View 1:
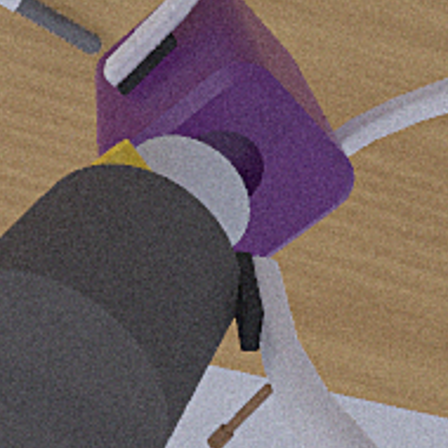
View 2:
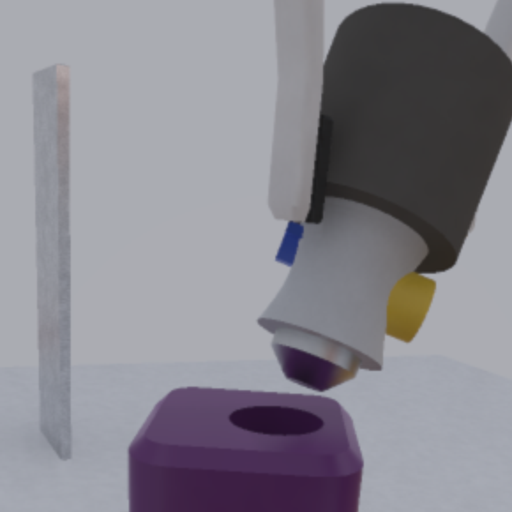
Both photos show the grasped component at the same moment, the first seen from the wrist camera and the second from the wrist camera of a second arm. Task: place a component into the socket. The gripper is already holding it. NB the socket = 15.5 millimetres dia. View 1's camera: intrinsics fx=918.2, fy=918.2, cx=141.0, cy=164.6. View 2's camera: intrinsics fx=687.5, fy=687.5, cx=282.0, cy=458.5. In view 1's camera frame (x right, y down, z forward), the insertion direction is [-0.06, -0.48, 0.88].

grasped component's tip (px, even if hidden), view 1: (196, 179)
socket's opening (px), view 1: (218, 171)
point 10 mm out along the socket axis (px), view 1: (226, 201)
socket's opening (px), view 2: (276, 419)
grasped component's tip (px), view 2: (303, 384)
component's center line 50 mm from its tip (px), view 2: (416, 95)
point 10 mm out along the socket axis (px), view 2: (280, 359)
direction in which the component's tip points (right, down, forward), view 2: [-0.36, 0.93, 0.02]
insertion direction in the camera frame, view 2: [-0.07, 0.93, 0.36]
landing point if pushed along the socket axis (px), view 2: (301, 417)
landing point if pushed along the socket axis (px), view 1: (193, 163)
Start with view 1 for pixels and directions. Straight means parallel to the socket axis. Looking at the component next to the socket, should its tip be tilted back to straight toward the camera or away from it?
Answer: Its tip should be tilted back toward the camera.
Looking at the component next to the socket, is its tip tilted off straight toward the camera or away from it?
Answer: Its tip is tilted off away from the camera.
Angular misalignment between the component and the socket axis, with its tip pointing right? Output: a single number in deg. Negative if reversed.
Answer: 24.9
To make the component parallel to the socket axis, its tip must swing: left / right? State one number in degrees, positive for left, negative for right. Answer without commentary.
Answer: 24.9
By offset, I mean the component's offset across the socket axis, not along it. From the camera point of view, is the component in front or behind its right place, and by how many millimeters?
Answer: In front, 3 mm
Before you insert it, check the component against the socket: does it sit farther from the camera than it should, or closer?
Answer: Closer
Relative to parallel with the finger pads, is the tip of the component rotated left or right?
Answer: right
